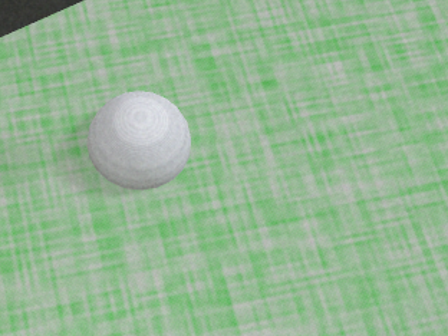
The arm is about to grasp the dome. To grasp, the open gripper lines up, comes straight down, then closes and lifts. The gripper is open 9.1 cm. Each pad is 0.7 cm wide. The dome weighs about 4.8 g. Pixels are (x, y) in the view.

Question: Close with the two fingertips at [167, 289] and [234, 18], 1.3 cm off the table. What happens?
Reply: The fingers miss it, and close on air.
